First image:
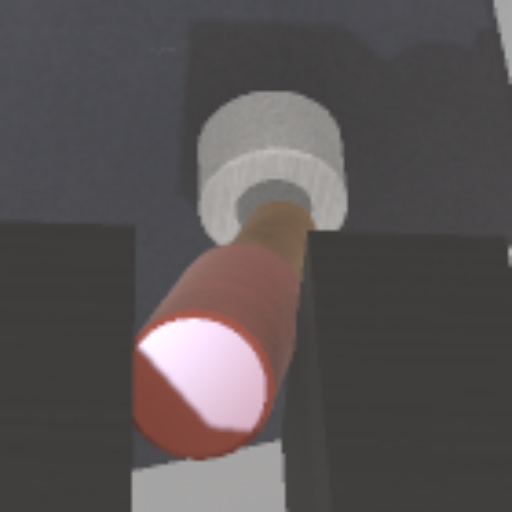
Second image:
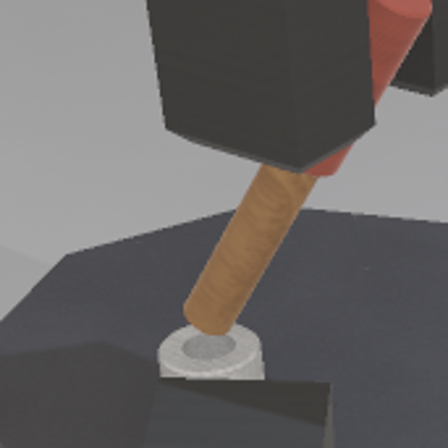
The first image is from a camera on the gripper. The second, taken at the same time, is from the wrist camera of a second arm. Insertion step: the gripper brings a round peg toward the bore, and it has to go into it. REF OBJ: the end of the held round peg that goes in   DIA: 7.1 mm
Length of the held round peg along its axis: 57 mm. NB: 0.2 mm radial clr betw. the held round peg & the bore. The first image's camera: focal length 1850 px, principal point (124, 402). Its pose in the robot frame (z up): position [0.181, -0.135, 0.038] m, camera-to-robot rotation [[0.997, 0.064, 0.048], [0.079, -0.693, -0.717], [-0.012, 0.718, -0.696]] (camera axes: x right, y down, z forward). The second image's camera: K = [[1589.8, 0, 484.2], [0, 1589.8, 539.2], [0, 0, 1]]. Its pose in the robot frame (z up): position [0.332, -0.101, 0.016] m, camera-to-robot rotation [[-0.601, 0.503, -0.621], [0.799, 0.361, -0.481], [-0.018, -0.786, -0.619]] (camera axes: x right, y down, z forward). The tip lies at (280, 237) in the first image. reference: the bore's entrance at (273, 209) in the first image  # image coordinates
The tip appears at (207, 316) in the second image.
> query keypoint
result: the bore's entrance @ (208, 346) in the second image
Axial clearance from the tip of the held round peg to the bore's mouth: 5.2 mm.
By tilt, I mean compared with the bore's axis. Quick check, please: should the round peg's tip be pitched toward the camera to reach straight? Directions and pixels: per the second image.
Yes

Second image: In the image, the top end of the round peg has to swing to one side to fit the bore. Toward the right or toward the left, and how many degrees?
Toward the left, 28°

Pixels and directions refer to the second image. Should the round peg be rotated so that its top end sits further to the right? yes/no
no

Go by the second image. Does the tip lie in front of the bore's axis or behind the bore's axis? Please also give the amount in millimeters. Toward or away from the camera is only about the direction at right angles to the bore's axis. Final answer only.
In front, 0.9 mm

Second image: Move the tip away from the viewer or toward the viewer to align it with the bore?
Away
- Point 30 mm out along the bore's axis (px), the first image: (288, 434)
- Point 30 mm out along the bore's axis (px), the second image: (179, 146)
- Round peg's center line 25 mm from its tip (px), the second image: (282, 184)
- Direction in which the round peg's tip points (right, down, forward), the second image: [-0.50, 0.60, 0.63]
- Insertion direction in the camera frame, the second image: [0.02, 0.79, 0.62]
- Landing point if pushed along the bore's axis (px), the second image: (212, 348)
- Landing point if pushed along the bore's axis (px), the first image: (277, 202)
